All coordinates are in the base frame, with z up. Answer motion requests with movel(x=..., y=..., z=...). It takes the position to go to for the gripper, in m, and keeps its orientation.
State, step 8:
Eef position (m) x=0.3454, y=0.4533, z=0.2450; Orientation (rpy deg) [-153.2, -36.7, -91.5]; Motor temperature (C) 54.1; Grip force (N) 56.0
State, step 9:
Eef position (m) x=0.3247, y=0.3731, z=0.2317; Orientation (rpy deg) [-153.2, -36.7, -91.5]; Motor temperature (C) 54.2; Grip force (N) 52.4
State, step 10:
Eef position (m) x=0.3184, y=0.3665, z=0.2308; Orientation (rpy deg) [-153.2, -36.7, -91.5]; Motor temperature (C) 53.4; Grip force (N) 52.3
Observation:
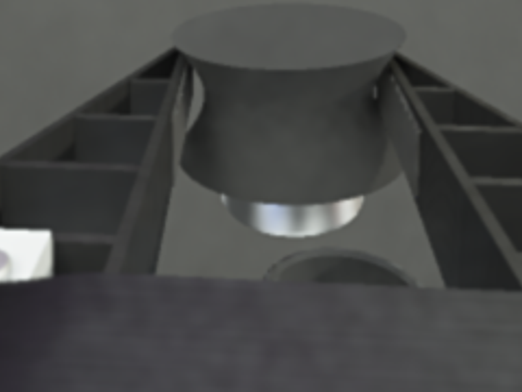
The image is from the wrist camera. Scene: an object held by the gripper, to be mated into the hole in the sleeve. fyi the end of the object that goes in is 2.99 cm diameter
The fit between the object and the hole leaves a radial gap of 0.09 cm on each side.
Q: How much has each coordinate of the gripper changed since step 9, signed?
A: x=-0.0063, y=-0.0066, z=-0.0009
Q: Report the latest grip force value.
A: 52.3 N
